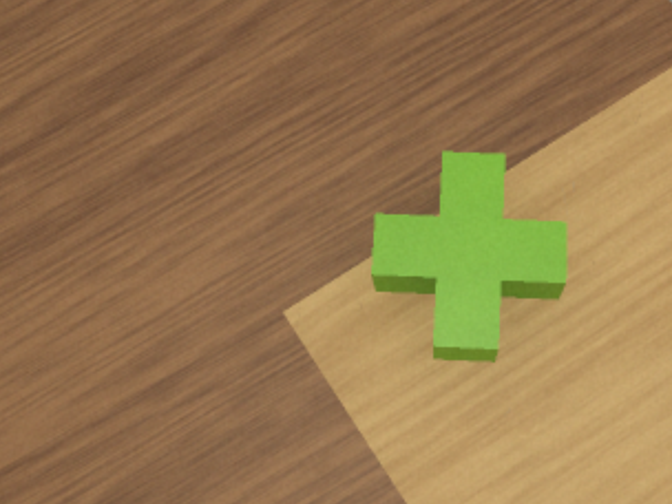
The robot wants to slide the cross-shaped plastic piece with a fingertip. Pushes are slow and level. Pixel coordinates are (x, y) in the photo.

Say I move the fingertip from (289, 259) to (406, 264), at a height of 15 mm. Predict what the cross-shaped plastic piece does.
It slides along with almost no turn.
